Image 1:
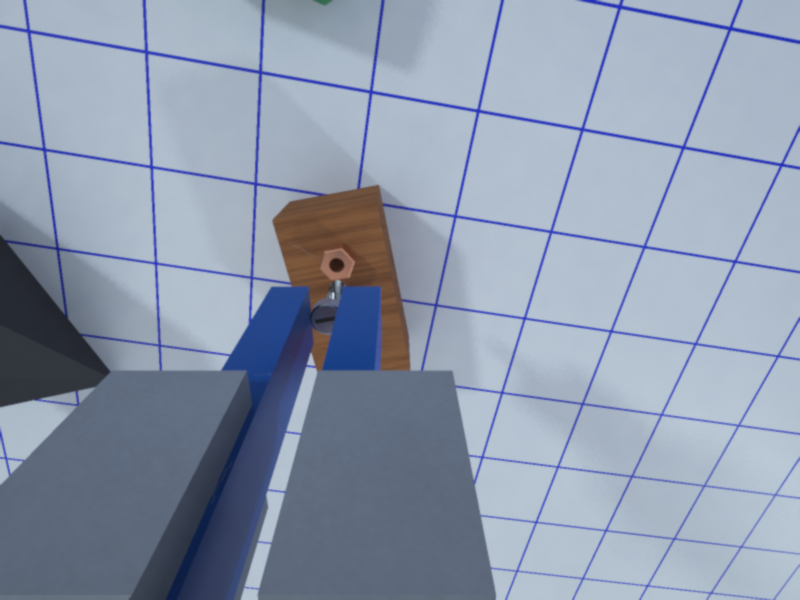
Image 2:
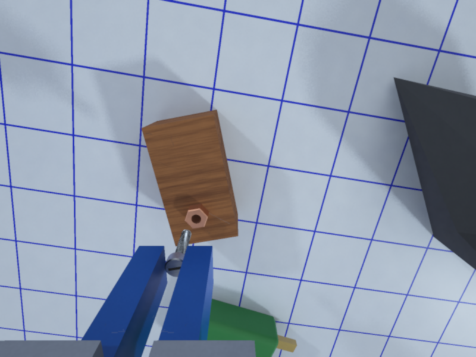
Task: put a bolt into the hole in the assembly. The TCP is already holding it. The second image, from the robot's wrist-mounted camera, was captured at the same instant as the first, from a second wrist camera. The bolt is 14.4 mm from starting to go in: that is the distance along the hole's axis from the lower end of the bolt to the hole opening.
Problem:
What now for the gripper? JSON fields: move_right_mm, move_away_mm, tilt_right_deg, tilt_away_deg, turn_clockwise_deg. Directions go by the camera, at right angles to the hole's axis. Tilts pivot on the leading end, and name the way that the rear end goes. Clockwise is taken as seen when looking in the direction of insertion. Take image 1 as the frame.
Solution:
{"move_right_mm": -2.1, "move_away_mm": -0.1, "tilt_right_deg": 1, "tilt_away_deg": 2, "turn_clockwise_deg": 0}
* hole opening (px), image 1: (336, 265)
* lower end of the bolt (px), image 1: (337, 286)
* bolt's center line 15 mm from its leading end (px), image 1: (330, 308)
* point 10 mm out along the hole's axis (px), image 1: (332, 277)
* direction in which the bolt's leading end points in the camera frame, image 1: [0.00, -0.37, 0.93]
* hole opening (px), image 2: (196, 219)
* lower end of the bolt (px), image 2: (186, 233)
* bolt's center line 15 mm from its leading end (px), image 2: (179, 256)
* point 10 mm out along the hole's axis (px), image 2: (193, 230)
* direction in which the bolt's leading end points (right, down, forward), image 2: [0.00, -0.35, 0.94]
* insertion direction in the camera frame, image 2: [0.00, -0.31, 0.95]
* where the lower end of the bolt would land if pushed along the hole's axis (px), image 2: (191, 217)
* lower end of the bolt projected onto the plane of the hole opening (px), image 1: (343, 267)
